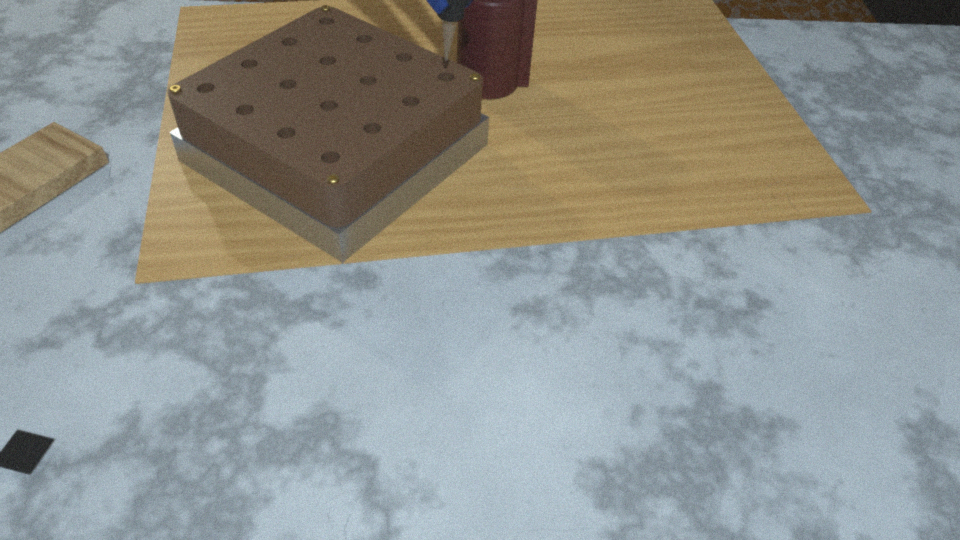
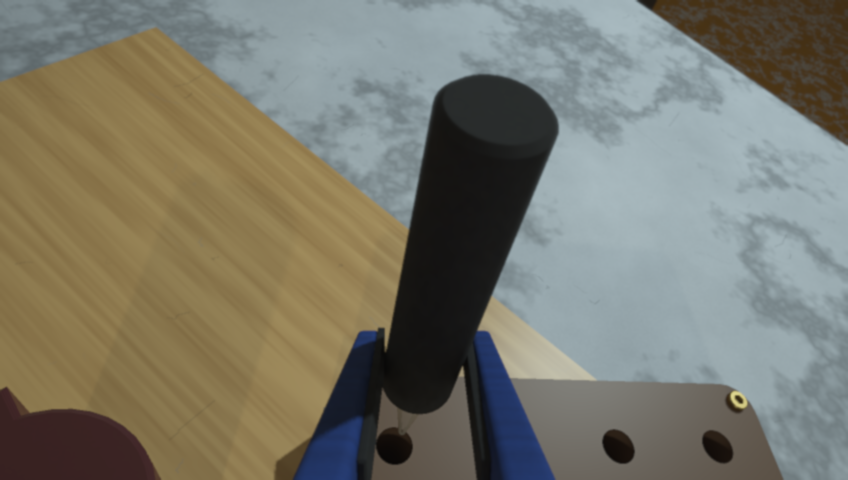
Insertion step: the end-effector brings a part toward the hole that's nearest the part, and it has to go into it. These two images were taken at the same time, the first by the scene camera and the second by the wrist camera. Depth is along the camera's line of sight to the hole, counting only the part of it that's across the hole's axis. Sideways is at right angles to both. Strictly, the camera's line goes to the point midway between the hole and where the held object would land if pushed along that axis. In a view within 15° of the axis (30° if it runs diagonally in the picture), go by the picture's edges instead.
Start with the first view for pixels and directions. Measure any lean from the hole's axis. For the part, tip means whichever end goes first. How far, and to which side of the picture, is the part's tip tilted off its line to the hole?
4° to the left
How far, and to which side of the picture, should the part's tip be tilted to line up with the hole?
4° to the right
